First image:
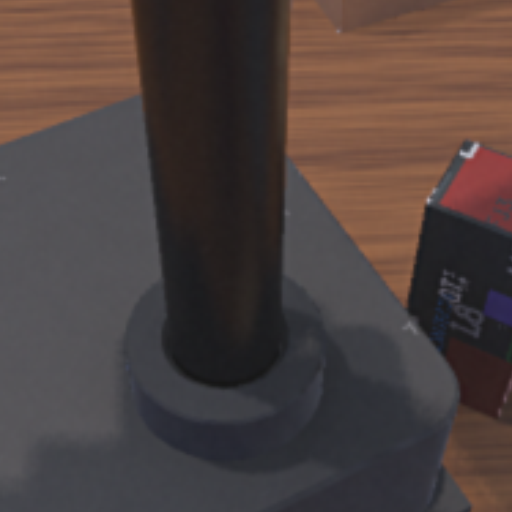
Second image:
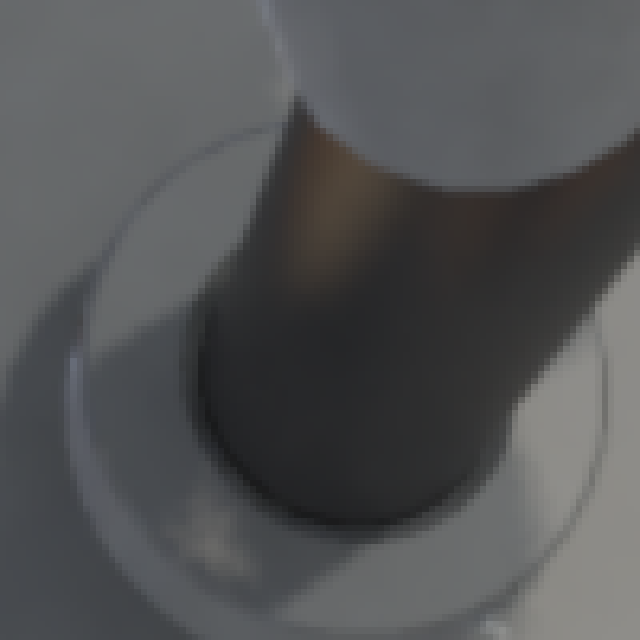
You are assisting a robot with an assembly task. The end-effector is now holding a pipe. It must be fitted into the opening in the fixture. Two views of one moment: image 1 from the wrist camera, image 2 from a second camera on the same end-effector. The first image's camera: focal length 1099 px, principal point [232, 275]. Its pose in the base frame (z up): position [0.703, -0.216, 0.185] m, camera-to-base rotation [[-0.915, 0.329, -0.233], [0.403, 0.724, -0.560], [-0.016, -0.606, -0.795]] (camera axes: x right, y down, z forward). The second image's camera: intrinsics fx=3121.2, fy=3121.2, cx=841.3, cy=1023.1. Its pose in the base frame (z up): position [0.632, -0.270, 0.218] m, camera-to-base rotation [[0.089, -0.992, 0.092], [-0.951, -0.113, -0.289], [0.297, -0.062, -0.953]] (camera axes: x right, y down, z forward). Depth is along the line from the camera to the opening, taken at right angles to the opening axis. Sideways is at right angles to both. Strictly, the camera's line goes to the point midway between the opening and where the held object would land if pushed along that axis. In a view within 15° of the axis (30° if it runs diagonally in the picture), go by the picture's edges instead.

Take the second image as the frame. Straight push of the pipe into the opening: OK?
Yes. It's lined up and straight, so guide it straight in.
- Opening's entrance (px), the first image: [225, 335]
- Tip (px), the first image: [225, 334]
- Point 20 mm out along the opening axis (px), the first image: [221, 233]
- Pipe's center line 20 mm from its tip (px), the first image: [220, 232]
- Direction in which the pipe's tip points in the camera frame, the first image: [0.02, 0.60, 0.80]
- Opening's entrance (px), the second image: [351, 377]
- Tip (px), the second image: [352, 376]
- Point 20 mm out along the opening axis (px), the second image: [423, 251]
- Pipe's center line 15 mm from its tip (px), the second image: [404, 284]
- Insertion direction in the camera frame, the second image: [-0.30, 0.06, 0.95]
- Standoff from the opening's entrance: 0.2 mm
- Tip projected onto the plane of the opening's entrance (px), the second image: [352, 377]
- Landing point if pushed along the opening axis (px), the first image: [225, 335]
